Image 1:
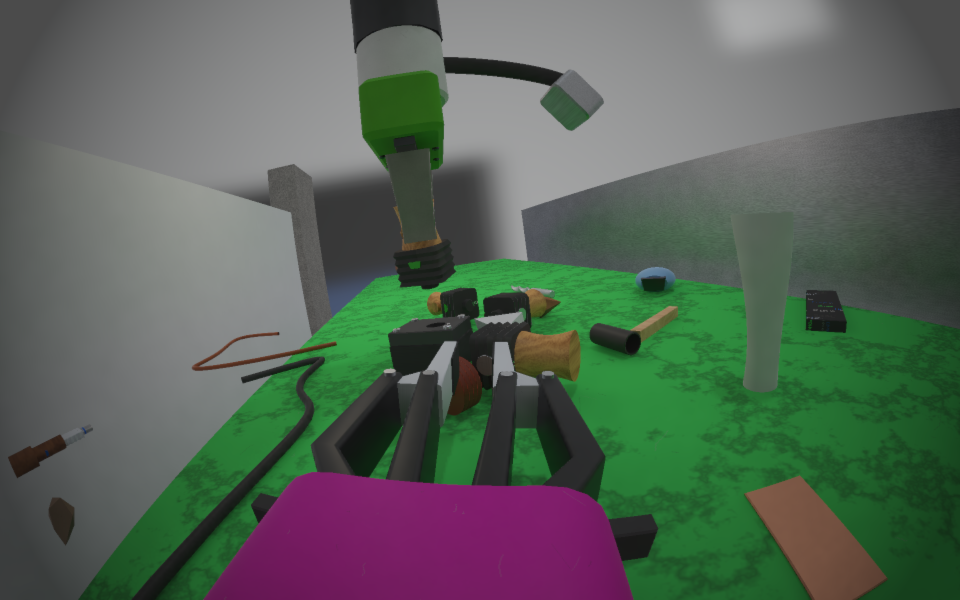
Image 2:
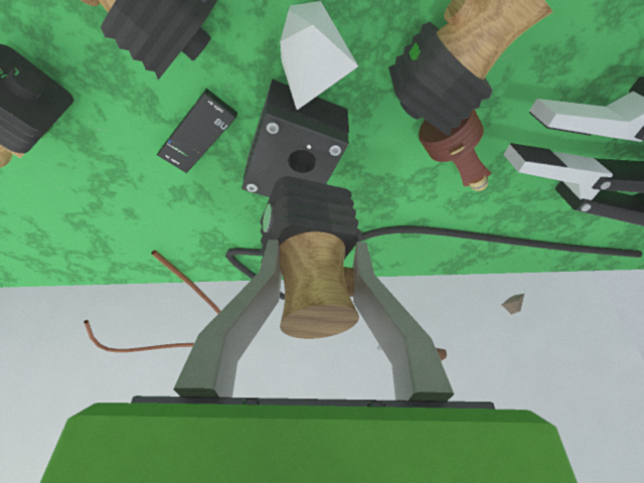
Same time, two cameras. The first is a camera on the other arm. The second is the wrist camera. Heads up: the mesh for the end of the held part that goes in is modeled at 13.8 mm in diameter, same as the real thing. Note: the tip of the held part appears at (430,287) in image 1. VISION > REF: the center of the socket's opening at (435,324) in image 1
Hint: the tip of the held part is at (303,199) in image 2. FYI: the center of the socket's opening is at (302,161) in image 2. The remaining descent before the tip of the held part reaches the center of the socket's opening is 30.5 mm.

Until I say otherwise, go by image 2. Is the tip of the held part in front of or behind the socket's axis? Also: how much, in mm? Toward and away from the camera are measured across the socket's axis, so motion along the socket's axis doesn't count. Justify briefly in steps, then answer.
Image 2: tip at (303,199), socket at (302,161)
Image 1: tip at (430,287), socket at (435,324)
Let g be the gap along the axis, d the offset away from image 2's camera, and s the offset to the right in image 2
s ≈ 2.0 mm
In image 2 it looks 18.2 mm out along the axis: 0.61 g + 0.79 d - 0.01 s = 18.2
In image 1 it looks 29.4 mm out along the axis: 0.98 g + 0.02 d - 0.2 s = 29.4
Solving: g = 30.4 mm, d = -0.4 mm
=> in front, 0.4 mm
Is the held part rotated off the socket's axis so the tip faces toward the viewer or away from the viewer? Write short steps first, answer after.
If it were straight, the held part would be seen about 44° from end-on
It's seen about 46° from end-on
Its back end leans 46 - 44 = 2° away from the viewer, so its tip points toward the viewer
=> toward
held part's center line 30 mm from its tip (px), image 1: (422,249)
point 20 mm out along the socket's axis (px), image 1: (432,300)
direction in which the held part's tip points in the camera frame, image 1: [0.17, 0.94, 0.30]
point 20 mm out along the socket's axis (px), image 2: (300,185)
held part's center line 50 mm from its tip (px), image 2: (315,288)
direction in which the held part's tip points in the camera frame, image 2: [-0.13, -0.79, 0.60]
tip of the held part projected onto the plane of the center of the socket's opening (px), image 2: (305,161)
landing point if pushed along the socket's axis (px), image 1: (436,325)
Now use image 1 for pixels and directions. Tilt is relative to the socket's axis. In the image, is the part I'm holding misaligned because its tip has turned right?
Yes
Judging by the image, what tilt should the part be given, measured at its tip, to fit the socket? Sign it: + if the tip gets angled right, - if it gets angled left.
-3°
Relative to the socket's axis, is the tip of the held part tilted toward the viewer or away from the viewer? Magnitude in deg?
away, 8 degrees
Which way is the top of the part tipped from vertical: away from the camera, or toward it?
toward
